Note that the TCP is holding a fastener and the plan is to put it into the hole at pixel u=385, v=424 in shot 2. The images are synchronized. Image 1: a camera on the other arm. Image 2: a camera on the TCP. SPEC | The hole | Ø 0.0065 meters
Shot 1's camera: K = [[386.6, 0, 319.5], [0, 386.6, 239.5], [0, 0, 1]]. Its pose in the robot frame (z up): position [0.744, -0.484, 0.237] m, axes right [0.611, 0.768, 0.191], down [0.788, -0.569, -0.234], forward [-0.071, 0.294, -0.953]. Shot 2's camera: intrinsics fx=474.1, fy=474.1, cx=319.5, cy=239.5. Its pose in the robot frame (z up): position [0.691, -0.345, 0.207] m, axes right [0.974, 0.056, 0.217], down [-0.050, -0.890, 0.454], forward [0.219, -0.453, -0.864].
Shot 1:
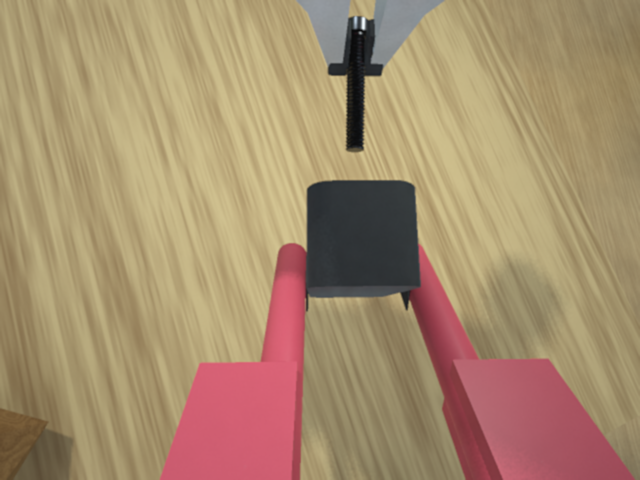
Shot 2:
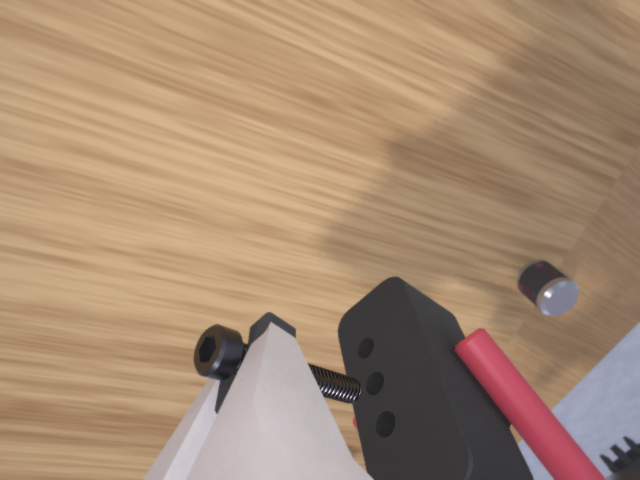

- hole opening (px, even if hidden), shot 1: [339, 204]
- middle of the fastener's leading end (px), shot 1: [354, 150]
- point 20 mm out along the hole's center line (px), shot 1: [337, 142]
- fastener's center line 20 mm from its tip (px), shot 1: [355, 86]
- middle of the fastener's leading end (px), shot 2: [352, 390]
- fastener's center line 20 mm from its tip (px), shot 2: [289, 372]
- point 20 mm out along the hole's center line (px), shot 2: [328, 399]
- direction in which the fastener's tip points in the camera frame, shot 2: [0.68, 0.38, 0.63]
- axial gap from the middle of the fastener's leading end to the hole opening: 0.017 m
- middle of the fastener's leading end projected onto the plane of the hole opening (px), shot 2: [401, 413]
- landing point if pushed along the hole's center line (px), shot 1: [356, 204]
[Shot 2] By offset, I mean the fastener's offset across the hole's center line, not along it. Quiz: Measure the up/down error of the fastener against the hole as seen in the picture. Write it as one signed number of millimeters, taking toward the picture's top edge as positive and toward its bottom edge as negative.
+4 mm
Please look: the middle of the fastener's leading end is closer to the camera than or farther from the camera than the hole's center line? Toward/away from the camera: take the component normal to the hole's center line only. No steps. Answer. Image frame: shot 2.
closer
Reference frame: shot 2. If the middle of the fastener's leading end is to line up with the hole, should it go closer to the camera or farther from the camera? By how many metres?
0.004 m farther
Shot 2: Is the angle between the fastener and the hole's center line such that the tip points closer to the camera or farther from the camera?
farther
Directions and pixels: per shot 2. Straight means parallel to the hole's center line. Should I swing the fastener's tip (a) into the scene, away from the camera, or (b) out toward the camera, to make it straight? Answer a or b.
b
